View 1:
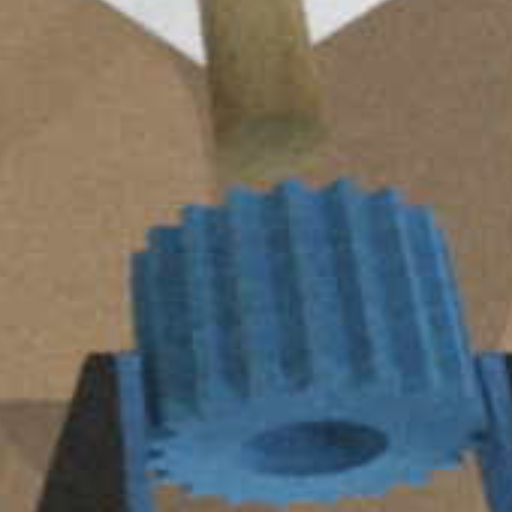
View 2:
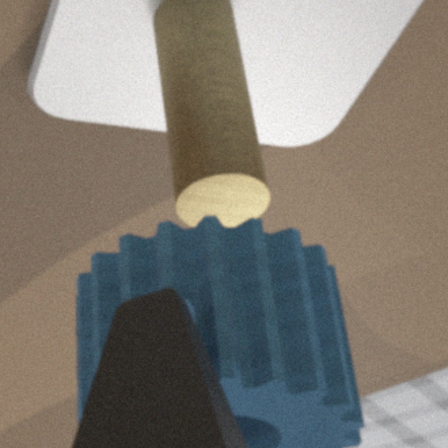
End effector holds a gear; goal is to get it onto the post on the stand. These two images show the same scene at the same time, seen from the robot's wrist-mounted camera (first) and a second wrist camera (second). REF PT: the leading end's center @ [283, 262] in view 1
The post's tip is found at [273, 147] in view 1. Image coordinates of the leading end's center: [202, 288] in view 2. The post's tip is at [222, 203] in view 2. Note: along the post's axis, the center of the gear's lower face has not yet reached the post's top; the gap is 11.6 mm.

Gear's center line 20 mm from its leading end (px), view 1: [311, 449]
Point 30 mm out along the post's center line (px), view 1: [315, 410]
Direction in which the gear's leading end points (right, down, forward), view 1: [0.00, -0.83, 0.56]
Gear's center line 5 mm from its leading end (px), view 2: [206, 323]
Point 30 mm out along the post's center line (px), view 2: [257, 416]
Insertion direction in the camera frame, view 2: [0.02, -0.81, 0.59]
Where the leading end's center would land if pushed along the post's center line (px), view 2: [192, 214]
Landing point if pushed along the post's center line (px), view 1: [269, 171]

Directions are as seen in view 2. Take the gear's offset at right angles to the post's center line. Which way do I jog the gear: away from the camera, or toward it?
toward

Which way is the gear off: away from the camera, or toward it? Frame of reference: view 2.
away

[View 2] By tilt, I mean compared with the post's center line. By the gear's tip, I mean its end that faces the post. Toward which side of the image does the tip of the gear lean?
Right

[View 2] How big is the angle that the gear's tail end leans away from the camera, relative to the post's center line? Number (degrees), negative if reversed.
1
